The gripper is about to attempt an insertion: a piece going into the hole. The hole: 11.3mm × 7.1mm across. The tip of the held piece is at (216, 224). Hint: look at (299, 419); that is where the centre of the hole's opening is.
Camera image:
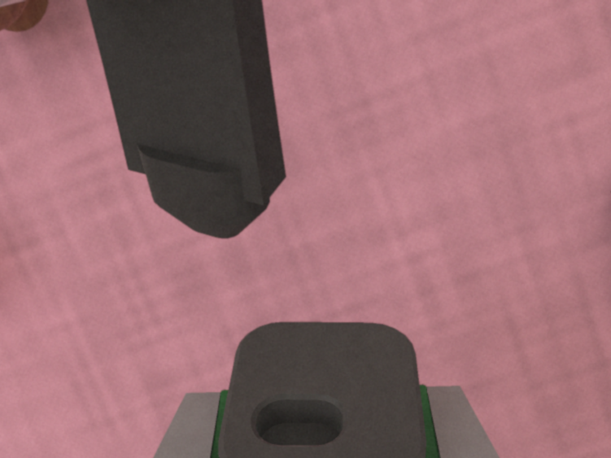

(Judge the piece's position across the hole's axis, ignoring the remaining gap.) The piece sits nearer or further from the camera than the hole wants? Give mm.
Further, 1 mm.
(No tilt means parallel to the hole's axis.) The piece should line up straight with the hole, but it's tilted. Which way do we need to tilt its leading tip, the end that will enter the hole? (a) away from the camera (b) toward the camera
b
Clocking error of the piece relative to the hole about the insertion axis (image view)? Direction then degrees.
CW 21.3 deg
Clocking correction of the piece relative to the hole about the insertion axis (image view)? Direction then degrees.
CCW 21.3 deg
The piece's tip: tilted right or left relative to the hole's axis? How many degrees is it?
1.0° right
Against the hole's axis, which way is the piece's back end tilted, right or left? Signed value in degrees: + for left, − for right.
1.0
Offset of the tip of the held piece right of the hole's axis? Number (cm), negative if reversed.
-0.6
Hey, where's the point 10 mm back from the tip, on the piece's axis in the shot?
(198, 129)
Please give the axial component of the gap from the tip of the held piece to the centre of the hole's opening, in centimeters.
3.0
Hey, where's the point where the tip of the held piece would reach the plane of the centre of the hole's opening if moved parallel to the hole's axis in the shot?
(247, 418)
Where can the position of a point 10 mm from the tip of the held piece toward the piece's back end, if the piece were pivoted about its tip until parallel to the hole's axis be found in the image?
(200, 124)
